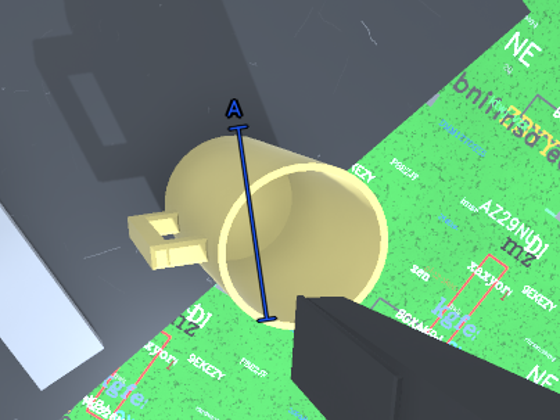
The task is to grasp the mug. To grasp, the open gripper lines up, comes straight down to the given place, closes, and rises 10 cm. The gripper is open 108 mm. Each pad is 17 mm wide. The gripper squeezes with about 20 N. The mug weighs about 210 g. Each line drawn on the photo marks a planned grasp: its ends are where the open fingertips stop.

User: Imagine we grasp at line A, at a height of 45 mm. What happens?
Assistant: It's held firmly, and lifts cleanly.
